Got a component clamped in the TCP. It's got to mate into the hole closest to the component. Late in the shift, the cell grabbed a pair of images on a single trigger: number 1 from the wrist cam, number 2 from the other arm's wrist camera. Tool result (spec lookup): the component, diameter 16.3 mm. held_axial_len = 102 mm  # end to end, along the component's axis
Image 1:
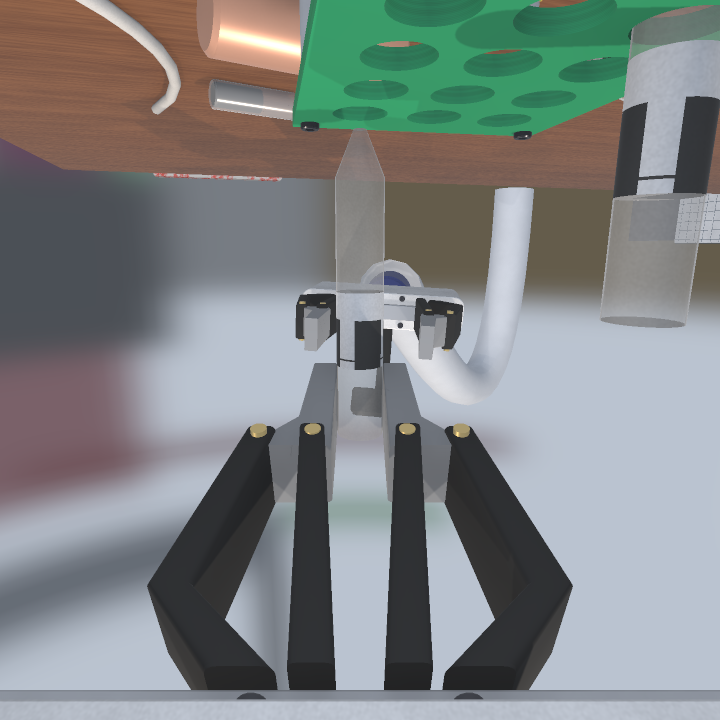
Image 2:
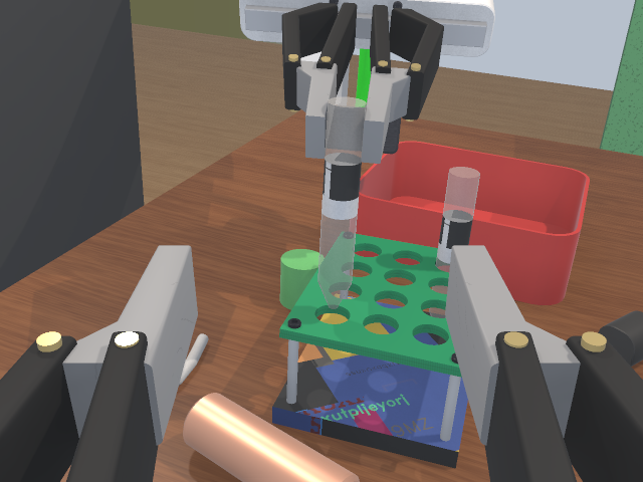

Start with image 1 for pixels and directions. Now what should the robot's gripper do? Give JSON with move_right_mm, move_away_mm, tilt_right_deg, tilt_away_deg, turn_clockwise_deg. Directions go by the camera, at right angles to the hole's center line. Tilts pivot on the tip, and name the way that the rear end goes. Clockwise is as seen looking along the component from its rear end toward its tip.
{"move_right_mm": 0.0, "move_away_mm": -0.4, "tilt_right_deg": 0, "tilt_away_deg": 0, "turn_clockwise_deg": 0}

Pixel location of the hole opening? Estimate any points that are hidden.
(360, 113)

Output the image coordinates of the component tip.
(359, 129)

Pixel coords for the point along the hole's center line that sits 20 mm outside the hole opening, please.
(360, 181)

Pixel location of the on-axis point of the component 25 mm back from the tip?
(359, 211)

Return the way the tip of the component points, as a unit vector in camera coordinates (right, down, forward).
[0.00, -0.97, -0.23]

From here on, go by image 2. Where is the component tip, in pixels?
(333, 307)

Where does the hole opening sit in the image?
(332, 314)

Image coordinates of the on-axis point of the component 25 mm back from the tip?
(336, 262)

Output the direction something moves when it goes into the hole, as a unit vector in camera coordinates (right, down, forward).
[-0.05, 0.89, 0.45]

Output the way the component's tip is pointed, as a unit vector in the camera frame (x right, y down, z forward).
[-0.05, 0.89, 0.45]

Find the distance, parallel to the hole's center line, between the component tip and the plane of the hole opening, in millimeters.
4 mm

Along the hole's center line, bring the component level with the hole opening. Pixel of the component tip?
(332, 314)

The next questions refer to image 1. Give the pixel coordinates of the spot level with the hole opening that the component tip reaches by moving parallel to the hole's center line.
(359, 114)
